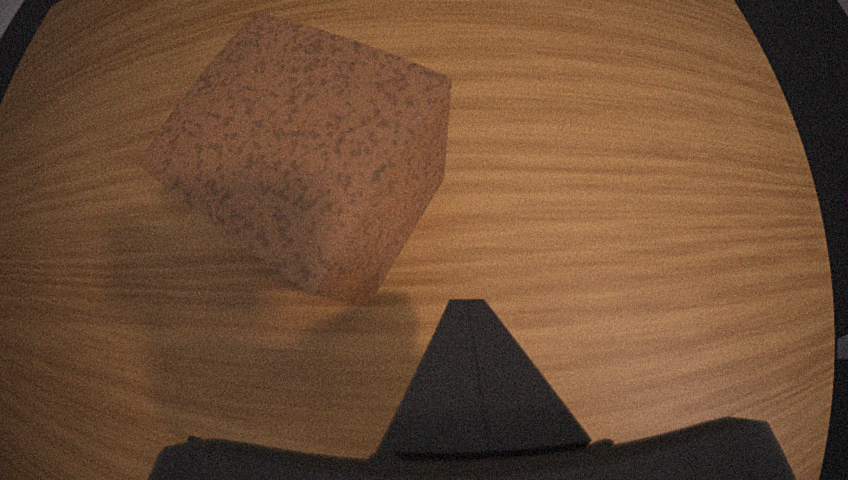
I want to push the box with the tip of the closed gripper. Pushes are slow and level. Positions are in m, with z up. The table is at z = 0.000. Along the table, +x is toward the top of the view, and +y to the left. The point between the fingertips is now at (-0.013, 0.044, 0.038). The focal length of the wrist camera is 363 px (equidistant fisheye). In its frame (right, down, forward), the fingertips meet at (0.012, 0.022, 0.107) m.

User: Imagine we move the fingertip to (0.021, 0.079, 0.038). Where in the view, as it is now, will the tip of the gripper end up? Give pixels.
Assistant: (354, 205)

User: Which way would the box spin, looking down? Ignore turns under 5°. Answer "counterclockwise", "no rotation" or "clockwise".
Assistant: no rotation
